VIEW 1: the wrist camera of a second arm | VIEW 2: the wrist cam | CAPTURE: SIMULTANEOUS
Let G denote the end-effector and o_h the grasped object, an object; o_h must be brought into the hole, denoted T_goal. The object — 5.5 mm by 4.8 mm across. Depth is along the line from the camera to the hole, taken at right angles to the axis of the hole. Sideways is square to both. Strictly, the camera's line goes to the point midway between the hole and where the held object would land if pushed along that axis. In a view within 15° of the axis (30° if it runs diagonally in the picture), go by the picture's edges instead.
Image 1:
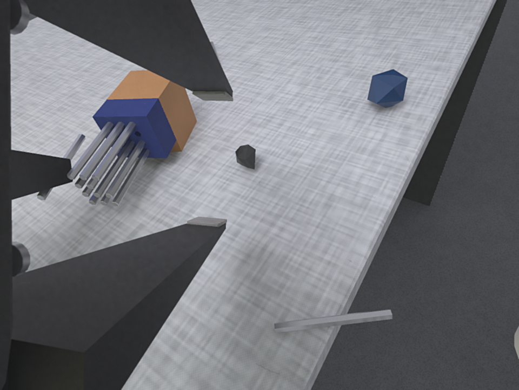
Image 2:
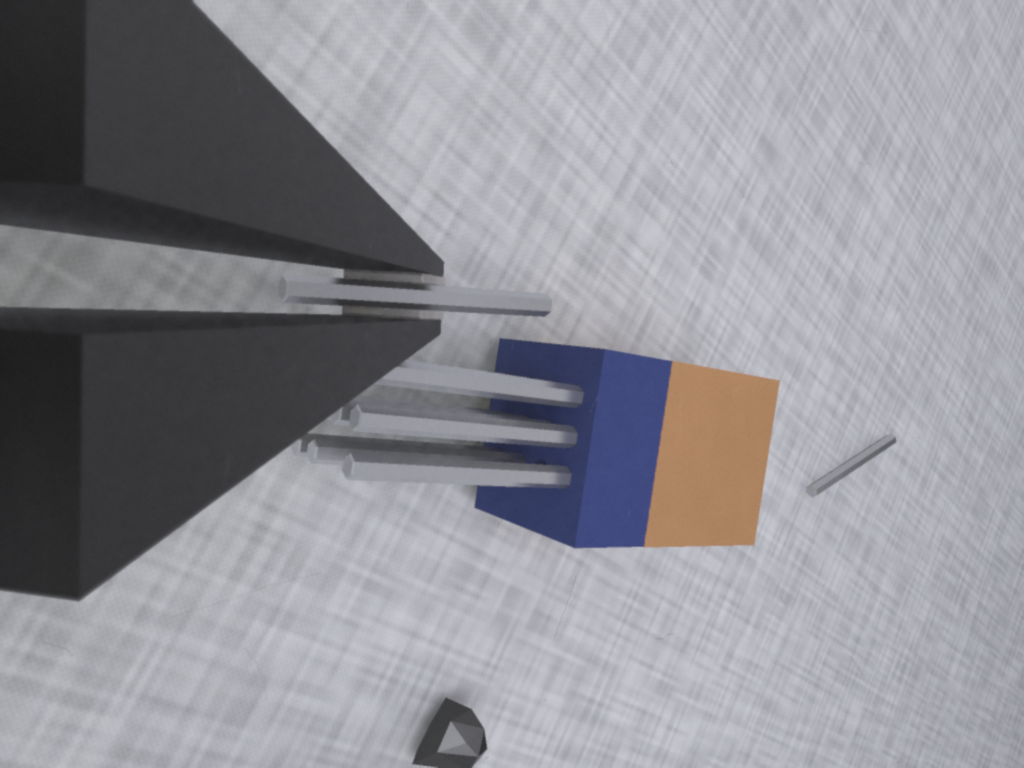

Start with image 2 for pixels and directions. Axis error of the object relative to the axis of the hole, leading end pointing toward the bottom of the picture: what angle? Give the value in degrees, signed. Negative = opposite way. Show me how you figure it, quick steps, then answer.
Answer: Leading end at x=546, y=305
50 mm back along its center line: x=352, y=292
If it were straight, that would be at x=354, y=264
The difference has a component of 28.4 px toward the bottom of the picture
At about 4.99 px/mm, that's 28.4 / 4.99 = 5.7 mm
Its rear end leans asin(5.7 / 50) = 7° that way, so its leading end points toward the top of the picture
So: -7

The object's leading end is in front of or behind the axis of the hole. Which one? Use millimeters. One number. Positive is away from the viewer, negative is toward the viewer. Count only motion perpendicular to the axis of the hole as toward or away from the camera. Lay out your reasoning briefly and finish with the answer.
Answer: Image 2: leading end at x=546, y=305, hole at x=540, y=470
Image 1: leading end at x=82, y=136, hole at x=137, y=133
Let g be the gap along the axis, d the offset away from image 2's camera, and s the offset downward in image 2
s ≈ -40.3 mm
In image 2 it looks 0.6 mm out along the axis: 0.77 g + 0.63 d + 0.08 s = 0.6
In image 1 it looks -32.8 mm across the axis (right is positive): 0.75 d + 0.66 s = -32.8
Solving: g = 11.7 mm, d = -8.3 mm
So: -8.3

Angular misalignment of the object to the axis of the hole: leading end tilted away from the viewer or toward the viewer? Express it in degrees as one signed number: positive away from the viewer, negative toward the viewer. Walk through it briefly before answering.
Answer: Leading end at x=546, y=305
50 mm back along its center line: x=352, y=292
If it were straight, that would be at x=354, y=264
The difference has a component of 0.1 px away from the viewer
At about 2.21 px/mm, that's 0.1 / 2.21 = 0.0 mm
Its rear end leans asin(0.0 / 50) = 0° that way
So: 0

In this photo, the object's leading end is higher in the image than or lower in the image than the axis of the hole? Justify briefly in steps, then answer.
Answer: Leading end at x=546, y=305, hole at x=540, y=470
Gap along the axis ≈ 11.7 mm
Pushed straight in, it lands at x=582, y=313
Its miss has a component of 161.3 px toward the top of the picture
Scale that way ≈ 4.01 px/mm
Offset = 161.3 / 4.01 = 40.2 mm
So: Higher
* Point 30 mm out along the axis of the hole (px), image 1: x=120, y=159
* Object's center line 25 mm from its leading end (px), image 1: x=67, y=157
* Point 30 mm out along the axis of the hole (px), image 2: x=440, y=464
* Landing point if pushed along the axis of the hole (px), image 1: x=90, y=126

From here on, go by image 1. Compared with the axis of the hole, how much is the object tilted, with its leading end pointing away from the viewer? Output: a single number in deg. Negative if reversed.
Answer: +5

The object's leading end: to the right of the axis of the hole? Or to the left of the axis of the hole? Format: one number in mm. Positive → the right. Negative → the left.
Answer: -30.9

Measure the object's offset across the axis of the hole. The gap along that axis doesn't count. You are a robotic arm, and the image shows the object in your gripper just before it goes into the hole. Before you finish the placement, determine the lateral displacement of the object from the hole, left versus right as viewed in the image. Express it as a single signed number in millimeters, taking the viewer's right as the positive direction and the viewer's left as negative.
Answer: -30.9 mm
